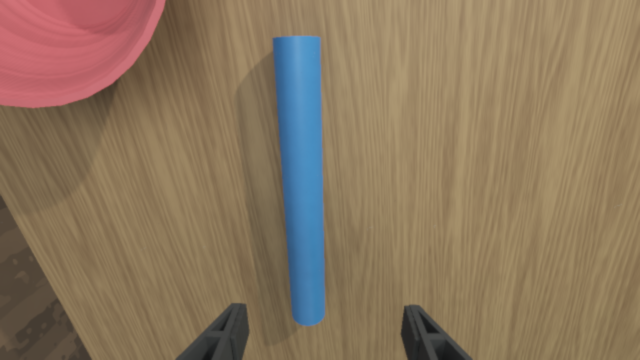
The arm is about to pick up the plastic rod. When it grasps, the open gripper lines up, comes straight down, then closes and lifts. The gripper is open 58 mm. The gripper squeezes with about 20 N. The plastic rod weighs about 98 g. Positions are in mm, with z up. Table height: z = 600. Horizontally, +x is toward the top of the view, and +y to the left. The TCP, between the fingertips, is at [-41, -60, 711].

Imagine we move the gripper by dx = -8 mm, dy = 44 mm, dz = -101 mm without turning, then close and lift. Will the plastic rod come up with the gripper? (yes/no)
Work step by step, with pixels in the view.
Open fingertips: [221, 211] and [303, 211]
Their height above the table: 10 mm
Way in: a finger hits the plastic rod at [303, 232].
Answer: no

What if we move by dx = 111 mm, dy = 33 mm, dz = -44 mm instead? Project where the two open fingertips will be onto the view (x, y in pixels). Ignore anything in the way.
[163, 3] and [315, 2]

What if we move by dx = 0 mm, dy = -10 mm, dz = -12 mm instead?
[279, 295] and [419, 296]
